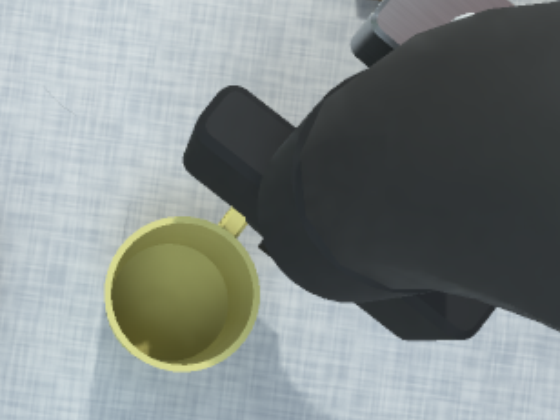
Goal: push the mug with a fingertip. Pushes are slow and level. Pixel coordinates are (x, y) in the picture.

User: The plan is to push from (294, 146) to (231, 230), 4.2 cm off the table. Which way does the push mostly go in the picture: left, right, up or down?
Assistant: down

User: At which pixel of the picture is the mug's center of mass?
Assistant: (180, 291)

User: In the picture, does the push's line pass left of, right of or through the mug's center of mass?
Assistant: Through it

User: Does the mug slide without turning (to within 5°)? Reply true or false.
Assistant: true
